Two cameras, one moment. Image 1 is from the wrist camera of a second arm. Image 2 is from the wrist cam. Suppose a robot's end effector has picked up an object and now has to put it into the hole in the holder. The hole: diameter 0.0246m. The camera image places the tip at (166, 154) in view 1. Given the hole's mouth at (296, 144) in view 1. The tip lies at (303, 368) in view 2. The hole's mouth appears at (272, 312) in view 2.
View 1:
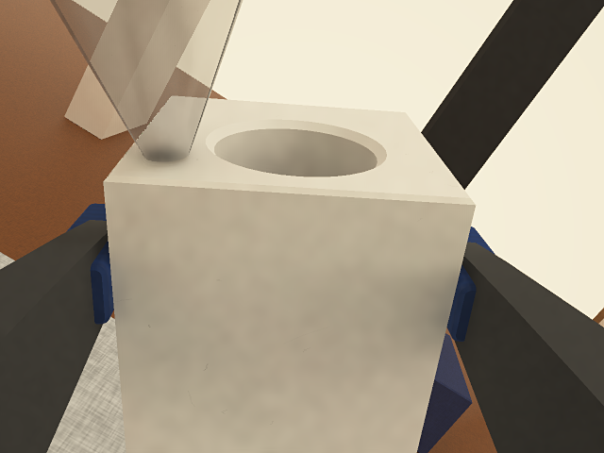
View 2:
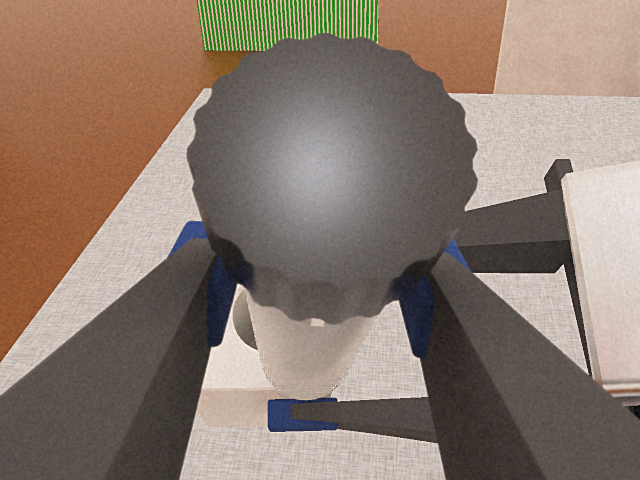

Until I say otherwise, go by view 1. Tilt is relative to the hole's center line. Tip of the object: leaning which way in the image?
Right
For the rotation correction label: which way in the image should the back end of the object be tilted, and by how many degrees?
Right, 4°
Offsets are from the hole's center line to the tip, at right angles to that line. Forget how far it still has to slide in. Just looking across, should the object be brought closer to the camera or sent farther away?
farther away
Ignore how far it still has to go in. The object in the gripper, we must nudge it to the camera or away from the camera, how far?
Away from the camera, 8 mm.
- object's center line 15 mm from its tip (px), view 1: (154, 35)
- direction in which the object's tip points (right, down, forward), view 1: [0.00, 0.89, 0.45]
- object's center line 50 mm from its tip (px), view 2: (309, 326)
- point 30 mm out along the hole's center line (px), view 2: (270, 273)
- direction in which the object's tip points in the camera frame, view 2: [-0.05, 0.37, 0.93]
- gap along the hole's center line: 0 mm
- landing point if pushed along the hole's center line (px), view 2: (303, 368)
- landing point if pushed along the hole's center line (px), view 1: (166, 156)
